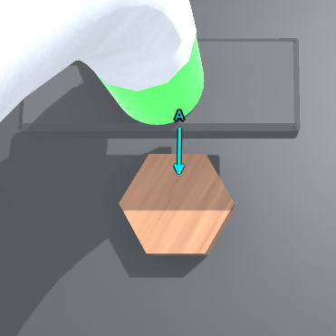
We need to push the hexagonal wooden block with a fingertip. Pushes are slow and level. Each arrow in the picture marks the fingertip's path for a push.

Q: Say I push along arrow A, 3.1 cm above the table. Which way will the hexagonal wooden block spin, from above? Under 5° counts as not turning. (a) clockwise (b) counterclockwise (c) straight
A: c
